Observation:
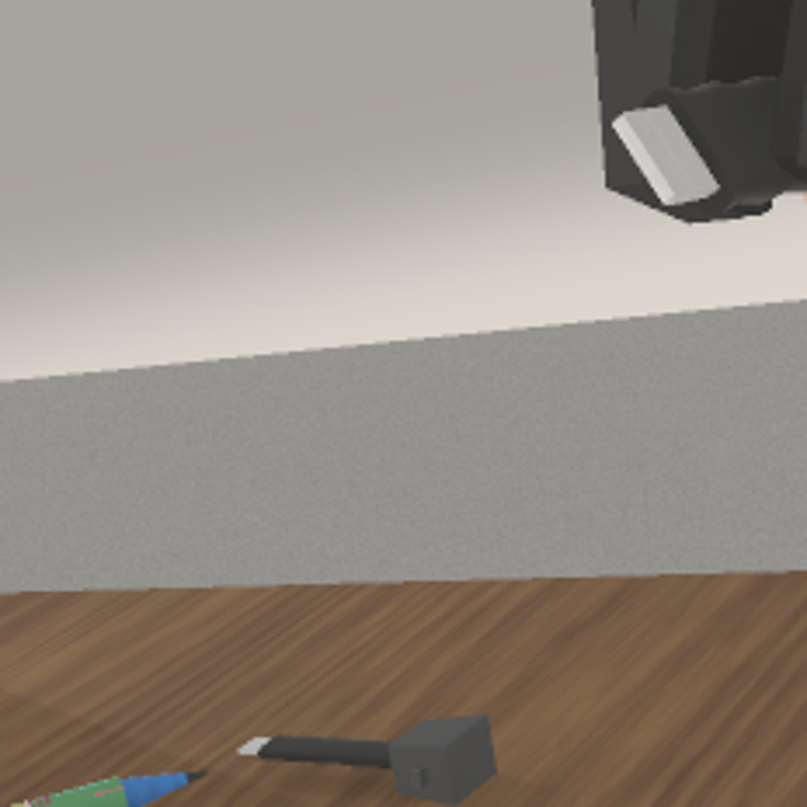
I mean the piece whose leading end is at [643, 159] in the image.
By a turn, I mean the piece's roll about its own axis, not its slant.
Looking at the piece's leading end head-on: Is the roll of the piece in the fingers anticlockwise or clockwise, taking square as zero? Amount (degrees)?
30 degrees anticlockwise
